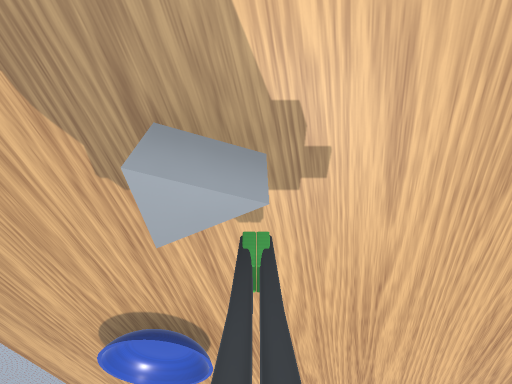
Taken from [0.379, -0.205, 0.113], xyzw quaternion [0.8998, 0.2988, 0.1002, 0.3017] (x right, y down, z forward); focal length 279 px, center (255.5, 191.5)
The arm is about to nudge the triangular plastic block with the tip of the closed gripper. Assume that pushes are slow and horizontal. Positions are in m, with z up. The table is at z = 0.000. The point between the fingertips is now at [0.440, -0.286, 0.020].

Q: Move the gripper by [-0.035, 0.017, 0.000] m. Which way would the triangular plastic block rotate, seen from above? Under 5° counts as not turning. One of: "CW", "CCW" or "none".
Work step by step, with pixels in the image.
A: The push goes from [256, 244] to [211, 187].
In the image, it goes mostly up.
The center of mass is at [191, 181].
The push's line passes right of the center of mass.
Pushing up, right of the center of mass, turns it counterclockwise.
Answer: CCW
